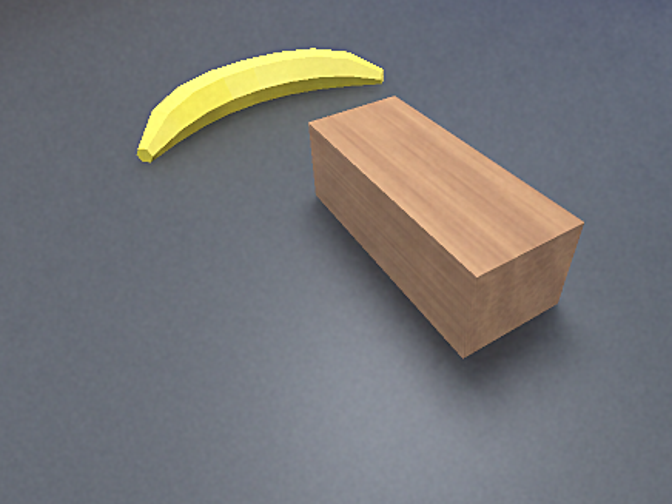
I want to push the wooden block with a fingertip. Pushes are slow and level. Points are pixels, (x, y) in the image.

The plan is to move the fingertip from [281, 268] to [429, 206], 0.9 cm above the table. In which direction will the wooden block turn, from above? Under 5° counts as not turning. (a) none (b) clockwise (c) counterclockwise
b
